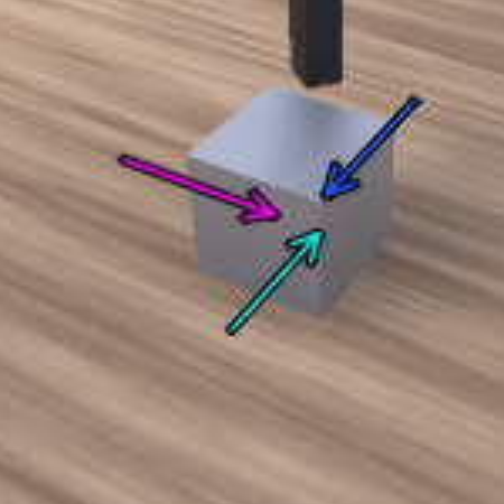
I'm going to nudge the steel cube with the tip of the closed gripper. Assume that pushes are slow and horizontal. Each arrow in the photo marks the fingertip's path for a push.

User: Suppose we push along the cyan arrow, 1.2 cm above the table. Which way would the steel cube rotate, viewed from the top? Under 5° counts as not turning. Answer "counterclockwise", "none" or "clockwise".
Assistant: counterclockwise
